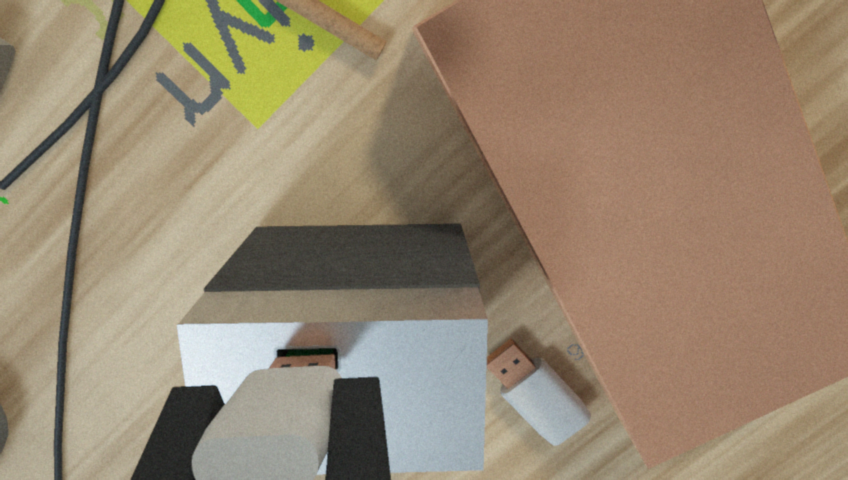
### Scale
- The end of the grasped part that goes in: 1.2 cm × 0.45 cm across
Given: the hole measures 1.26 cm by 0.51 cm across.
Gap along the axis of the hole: 2.5 mm
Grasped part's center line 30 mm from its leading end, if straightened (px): (274, 462)

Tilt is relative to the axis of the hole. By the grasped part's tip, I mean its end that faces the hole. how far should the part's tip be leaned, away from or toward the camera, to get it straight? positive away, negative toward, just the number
-9°

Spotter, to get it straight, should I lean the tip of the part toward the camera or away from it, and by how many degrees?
Toward the camera, 9°
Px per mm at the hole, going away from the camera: 4.3
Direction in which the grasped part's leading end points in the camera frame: [-0.02, -0.13, 0.99]

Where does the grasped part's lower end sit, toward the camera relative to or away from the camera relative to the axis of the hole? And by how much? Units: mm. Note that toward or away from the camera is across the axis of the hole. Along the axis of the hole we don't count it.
Away, 0.2 mm
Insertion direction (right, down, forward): [-0.03, -0.30, 0.95]

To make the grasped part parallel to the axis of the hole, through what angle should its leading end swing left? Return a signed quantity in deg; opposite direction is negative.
+4
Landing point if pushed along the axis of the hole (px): (307, 360)
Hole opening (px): (307, 359)
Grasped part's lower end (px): (305, 366)
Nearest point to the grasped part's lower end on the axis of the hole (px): (305, 365)
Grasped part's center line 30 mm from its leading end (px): (271, 433)
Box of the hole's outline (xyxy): [276, 347, 338, 370]
